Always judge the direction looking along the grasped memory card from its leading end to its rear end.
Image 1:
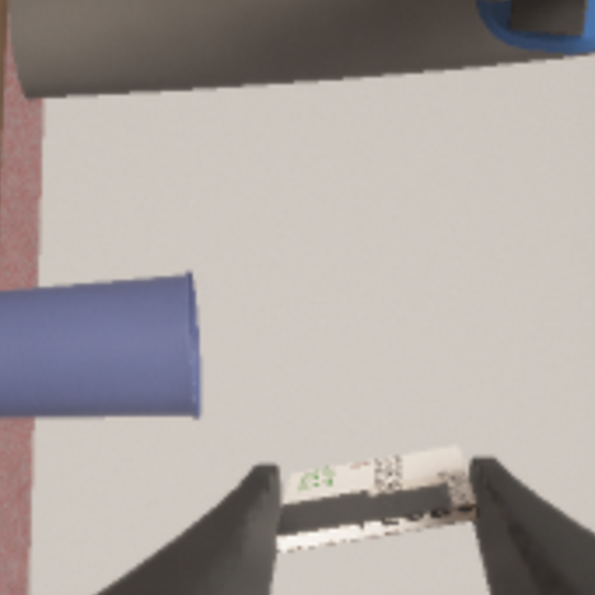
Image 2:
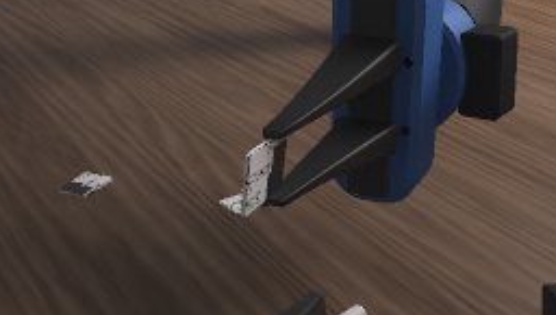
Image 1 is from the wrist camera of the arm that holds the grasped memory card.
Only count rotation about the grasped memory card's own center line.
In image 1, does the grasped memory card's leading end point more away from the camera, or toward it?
Away
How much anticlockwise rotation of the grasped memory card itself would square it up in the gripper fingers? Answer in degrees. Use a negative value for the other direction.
8
